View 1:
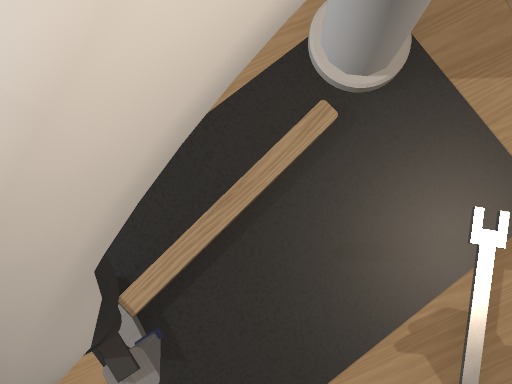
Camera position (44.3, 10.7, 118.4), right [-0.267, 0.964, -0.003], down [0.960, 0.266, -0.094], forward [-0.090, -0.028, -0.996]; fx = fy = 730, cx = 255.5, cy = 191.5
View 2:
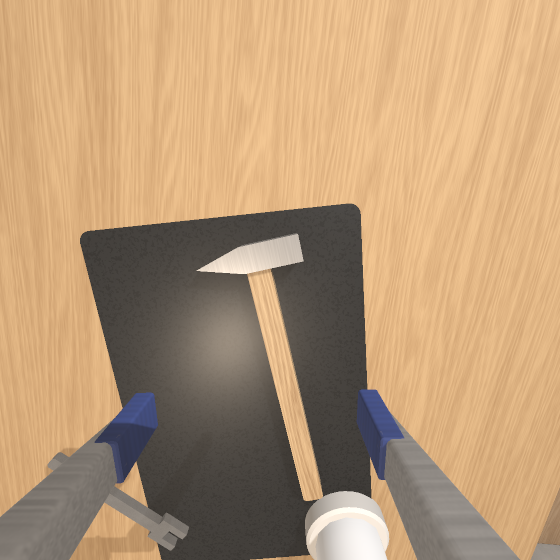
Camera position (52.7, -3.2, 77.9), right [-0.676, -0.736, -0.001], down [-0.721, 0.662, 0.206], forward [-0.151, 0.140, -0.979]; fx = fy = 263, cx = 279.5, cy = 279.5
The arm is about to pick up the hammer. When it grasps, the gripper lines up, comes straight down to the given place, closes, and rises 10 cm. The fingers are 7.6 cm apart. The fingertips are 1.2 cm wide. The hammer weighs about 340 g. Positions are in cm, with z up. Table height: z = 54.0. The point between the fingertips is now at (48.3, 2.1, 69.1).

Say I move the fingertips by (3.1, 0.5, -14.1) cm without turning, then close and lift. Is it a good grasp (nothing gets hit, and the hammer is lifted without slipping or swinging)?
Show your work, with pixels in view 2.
Open fingertips: (198, 281) and (284, 279)
Their height above the table: 1.0 cm
Way in: clear.
The fingers overlap it by 0.7 cm from their tips.
Width at the pads: 2.1 cm
Once gripped, the pads press on it head-on.
Weight: about 340 g
Center of mass: (264, 279), 0.3 cm horizontally from the middle of where it's gripped
The pads can hold that.
Answer: Yes.

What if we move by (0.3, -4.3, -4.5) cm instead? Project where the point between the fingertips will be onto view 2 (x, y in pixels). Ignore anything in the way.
(318, 296)

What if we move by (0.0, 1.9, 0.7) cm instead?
(217, 452)
